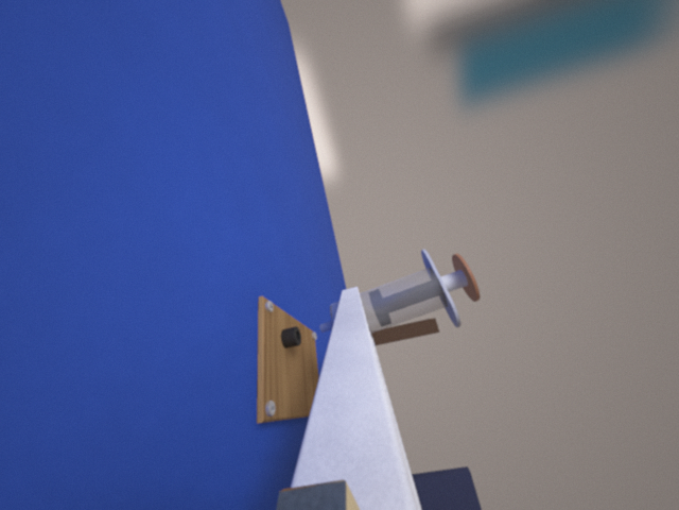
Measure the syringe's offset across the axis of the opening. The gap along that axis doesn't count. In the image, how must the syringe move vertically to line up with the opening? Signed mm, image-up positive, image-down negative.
-1 mm

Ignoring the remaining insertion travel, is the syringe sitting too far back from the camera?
No.

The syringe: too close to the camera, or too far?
Too close

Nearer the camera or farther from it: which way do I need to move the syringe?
Farther from it.

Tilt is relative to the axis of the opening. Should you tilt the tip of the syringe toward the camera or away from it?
toward

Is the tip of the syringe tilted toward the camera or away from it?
away

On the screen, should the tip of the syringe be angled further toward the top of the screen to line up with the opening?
Yes

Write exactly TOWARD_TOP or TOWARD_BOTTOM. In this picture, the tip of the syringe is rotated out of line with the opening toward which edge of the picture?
TOWARD_BOTTOM
